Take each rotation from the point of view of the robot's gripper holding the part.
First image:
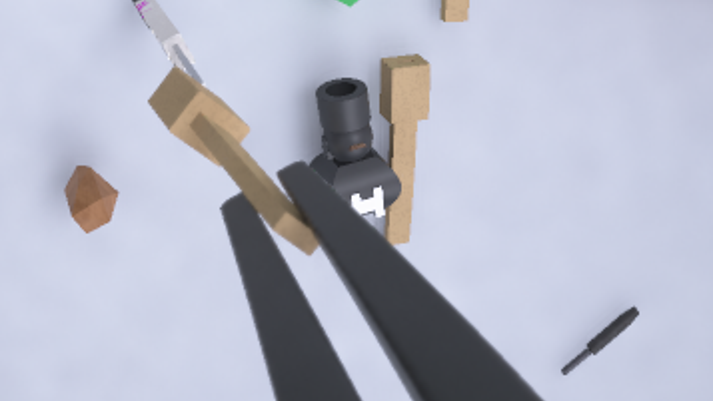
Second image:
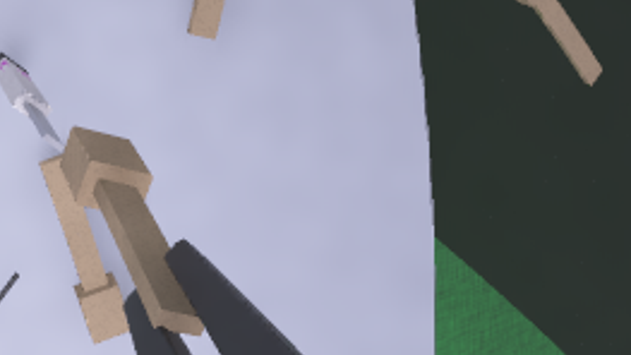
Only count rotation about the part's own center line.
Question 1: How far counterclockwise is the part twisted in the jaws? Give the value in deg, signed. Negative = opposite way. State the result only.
23

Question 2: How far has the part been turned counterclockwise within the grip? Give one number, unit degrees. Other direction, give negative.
23
